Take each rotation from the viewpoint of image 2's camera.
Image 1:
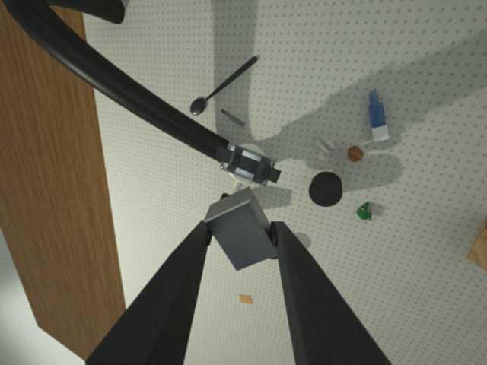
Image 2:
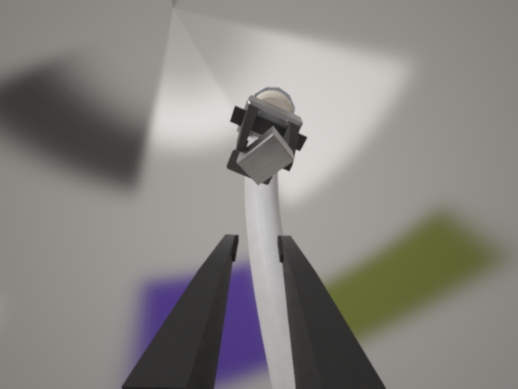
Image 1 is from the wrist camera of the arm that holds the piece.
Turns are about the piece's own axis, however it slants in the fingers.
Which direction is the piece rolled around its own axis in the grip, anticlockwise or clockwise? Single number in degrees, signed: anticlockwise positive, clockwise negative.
-29

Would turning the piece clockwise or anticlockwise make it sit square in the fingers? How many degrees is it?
29 deg anticlockwise
